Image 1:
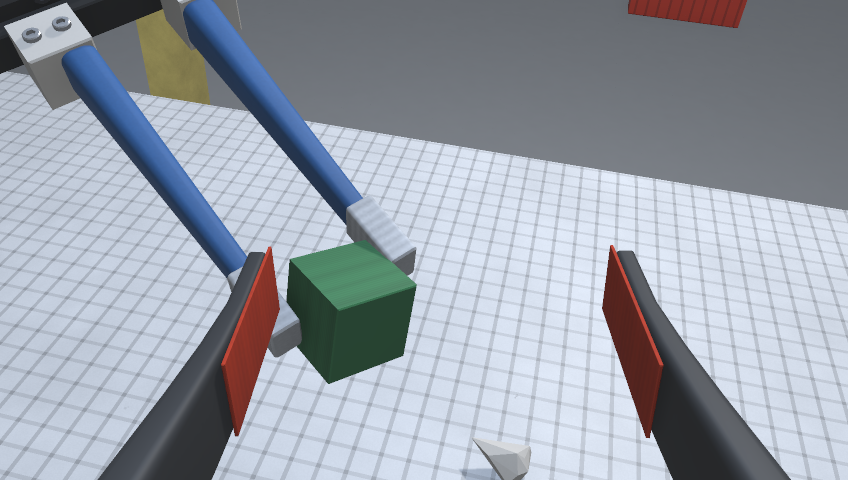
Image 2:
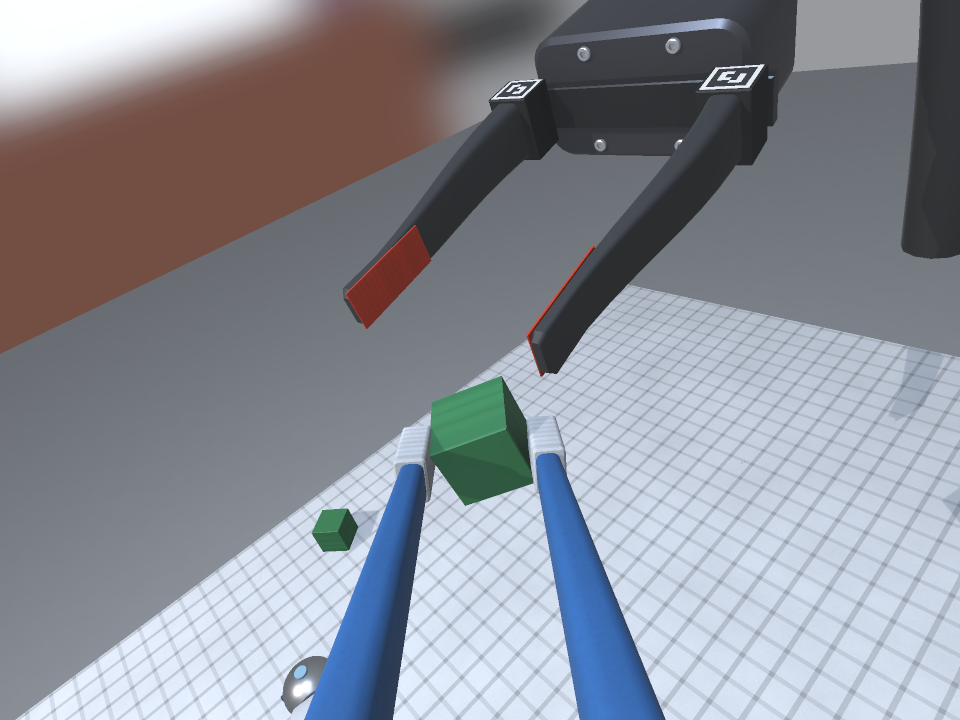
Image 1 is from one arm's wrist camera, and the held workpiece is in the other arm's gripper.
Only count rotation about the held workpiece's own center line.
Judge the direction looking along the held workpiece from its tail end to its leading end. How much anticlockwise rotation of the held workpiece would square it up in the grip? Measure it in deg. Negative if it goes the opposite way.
-20

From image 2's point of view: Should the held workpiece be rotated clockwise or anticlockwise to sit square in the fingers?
Clockwise

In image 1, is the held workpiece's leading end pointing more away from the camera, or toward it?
Toward
